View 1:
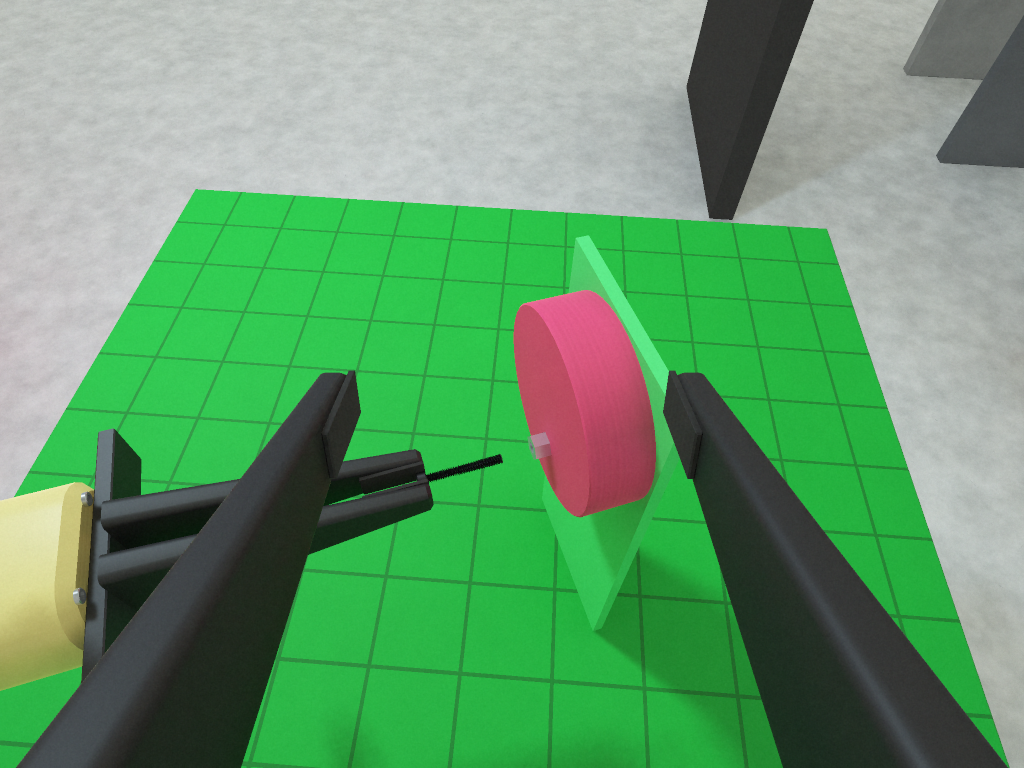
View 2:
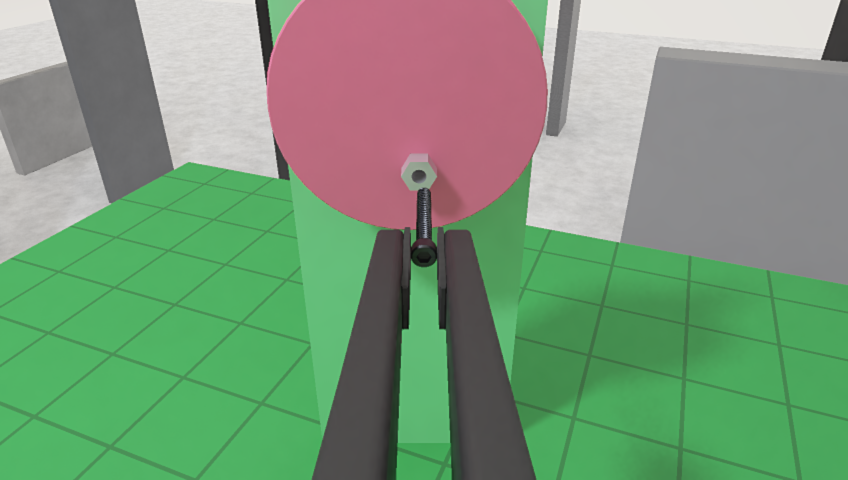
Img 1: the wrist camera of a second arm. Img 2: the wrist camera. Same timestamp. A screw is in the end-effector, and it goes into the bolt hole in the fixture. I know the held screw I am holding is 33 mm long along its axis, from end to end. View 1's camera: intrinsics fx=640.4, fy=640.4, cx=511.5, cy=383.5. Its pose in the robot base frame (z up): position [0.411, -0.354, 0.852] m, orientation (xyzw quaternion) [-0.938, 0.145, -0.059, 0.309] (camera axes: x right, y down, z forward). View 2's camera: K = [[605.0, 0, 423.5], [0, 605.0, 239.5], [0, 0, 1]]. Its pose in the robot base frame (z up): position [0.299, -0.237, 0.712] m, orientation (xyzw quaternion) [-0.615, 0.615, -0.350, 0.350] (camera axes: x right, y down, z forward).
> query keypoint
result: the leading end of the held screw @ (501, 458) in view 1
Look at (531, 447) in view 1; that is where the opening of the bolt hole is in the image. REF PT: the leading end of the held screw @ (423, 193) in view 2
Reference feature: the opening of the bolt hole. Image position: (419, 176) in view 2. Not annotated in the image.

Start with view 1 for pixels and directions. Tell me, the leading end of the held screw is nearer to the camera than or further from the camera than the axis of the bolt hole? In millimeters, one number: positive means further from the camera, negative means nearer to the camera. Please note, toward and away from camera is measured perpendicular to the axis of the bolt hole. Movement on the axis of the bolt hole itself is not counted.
-1
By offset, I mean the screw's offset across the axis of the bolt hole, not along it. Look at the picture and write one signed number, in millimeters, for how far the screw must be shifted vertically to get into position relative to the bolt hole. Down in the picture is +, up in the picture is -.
-1 mm
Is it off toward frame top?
No
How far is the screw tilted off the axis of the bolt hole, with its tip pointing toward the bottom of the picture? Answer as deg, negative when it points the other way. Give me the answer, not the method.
0
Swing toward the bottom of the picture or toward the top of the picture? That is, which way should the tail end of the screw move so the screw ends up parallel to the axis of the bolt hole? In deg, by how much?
0°
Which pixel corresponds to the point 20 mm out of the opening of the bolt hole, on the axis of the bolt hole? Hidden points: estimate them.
(482, 461)
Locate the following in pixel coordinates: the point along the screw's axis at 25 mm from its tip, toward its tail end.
(438, 475)
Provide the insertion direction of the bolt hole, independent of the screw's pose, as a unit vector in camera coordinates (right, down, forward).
[0.95, -0.24, 0.20]
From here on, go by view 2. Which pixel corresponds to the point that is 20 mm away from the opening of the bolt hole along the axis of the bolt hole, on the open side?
(418, 208)
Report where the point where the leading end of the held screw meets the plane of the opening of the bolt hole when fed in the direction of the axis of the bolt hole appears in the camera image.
(423, 174)
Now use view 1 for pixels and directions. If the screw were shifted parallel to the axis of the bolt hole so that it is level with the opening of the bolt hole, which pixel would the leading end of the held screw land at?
(533, 449)
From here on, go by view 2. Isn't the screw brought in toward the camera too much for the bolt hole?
Yes
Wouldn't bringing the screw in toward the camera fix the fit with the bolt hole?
No
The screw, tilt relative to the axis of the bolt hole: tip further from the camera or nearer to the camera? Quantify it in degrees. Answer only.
0°
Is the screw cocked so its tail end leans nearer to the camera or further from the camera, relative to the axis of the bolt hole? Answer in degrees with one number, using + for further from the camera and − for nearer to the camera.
0
